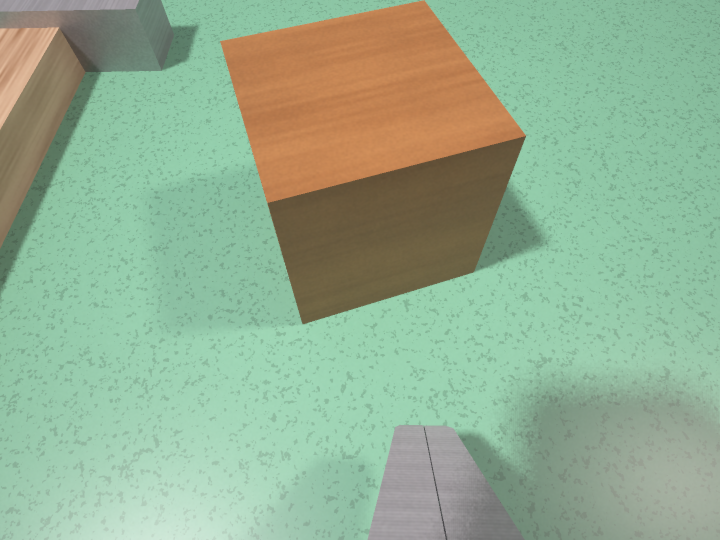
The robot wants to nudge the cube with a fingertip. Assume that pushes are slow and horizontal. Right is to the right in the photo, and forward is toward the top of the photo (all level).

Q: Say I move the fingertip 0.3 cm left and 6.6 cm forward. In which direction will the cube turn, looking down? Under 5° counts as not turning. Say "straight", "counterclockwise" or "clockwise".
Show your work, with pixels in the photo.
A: The push goes from [422, 432] to [394, 170].
In the photo, it goes mostly up.
The center of mass is at [360, 169]. Projected to the push's height, it's at [360, 179].
The push's line passes right of the center of mass.
Pushing up, right of the center of mass, turns it counterclockwise.
Answer: counterclockwise
